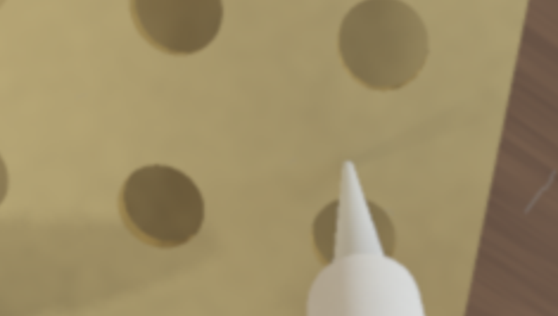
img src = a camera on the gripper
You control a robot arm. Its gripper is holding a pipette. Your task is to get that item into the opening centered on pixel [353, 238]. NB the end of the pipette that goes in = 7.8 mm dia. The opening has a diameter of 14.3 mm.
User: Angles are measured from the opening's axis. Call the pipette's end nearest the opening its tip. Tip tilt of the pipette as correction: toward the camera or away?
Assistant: As correction, the tip should be tilted 3° away from the camera.
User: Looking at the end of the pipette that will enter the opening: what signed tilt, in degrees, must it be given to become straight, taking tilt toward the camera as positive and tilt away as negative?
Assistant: -3°
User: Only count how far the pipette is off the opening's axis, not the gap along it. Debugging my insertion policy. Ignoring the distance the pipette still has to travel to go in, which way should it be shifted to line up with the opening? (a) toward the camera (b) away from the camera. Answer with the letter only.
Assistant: b
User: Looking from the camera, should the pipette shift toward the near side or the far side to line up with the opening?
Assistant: Far side
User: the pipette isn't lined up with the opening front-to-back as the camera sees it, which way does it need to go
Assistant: back, away from the camera
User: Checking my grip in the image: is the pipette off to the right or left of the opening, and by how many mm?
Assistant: Left, 4 mm
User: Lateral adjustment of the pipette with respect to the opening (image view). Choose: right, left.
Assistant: Right
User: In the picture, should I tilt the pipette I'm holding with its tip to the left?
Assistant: No
